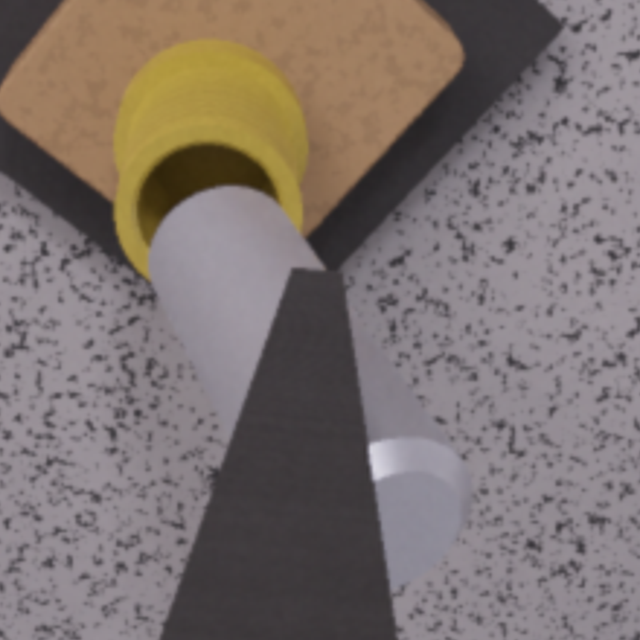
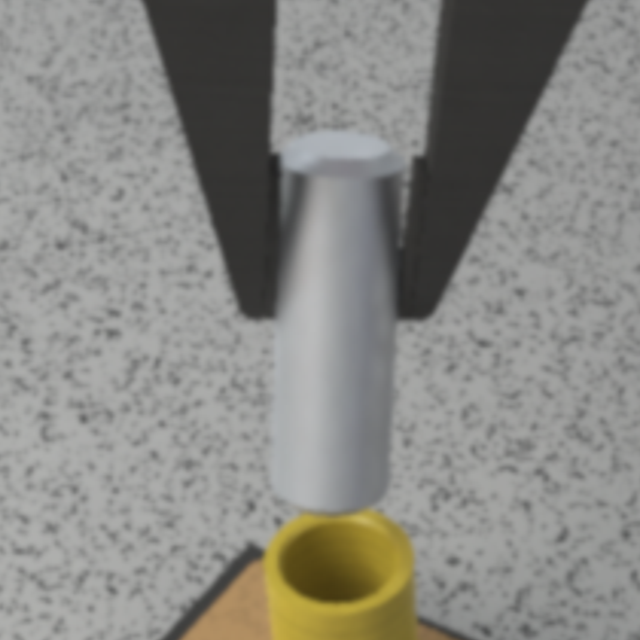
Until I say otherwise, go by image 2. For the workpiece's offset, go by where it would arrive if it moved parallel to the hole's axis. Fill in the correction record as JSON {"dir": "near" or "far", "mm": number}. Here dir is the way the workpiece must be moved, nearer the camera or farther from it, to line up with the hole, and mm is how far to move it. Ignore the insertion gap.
{"dir": "near", "mm": 1.0}
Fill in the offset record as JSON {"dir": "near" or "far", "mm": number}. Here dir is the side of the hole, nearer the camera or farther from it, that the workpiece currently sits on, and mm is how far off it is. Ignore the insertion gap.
{"dir": "far", "mm": 1.0}
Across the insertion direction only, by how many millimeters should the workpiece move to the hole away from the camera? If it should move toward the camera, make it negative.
-1.0 mm
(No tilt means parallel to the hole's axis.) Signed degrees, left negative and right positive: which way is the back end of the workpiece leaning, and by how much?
+6°
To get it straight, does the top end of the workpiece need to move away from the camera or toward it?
Toward
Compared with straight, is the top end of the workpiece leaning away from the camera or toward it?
Away
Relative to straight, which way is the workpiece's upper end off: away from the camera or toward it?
Its upper end is off away from the camera.
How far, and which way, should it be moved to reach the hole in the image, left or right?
0.6 mm right
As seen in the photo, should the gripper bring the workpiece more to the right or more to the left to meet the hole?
It should bring it more to the right.
